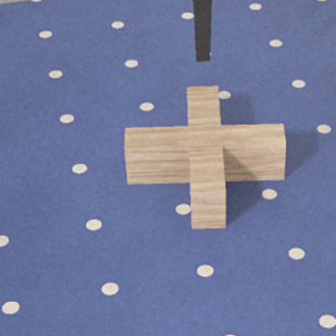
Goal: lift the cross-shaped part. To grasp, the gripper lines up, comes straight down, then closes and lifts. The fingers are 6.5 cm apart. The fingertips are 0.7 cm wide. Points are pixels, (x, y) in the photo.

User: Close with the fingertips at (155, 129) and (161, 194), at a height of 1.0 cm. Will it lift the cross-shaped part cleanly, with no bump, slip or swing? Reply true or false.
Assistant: true
